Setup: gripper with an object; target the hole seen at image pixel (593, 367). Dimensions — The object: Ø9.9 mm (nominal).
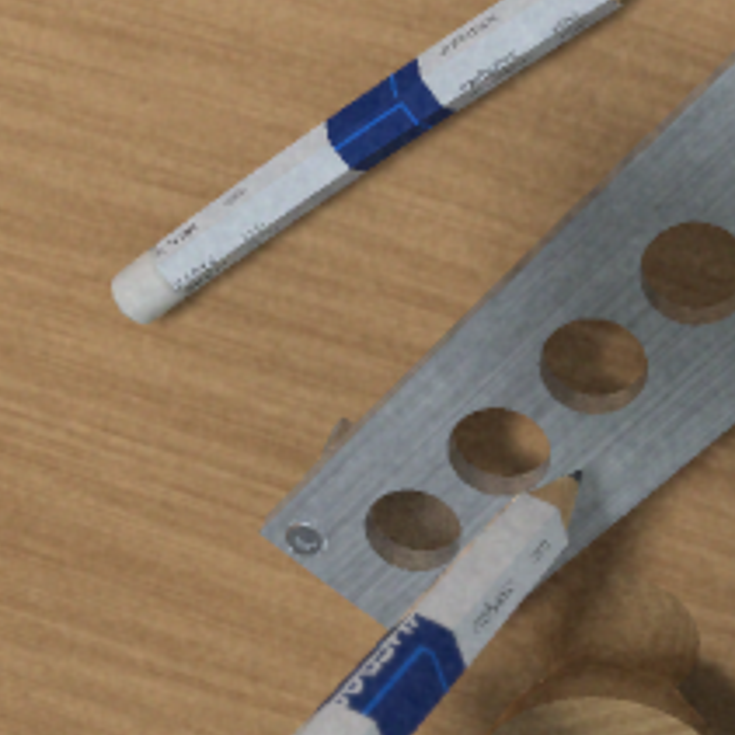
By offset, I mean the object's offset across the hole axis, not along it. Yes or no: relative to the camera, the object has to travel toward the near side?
Yes
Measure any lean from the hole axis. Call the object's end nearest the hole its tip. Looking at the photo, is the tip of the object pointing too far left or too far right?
It's pointing too far right.
